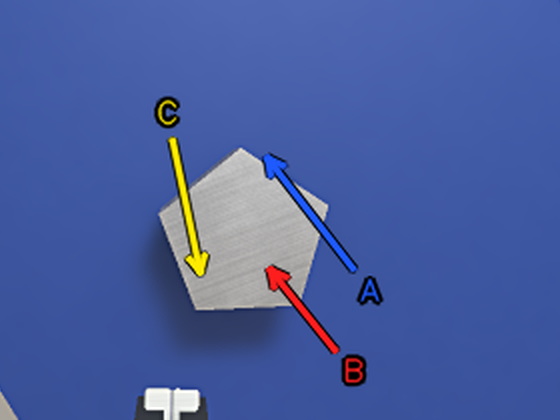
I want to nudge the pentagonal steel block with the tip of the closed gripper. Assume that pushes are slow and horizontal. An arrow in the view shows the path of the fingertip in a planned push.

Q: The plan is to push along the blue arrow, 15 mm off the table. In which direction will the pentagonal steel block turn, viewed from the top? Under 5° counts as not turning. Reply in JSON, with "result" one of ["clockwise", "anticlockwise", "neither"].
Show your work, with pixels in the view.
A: The push goes from (353, 269) to (267, 158).
In the view, it goes mostly up.
The center of mass is at (240, 232).
The push's line passes right of the center of mass.
Pushing up, right of the center of mass, turns it counterclockwise.
Answer: {"result": "anticlockwise"}
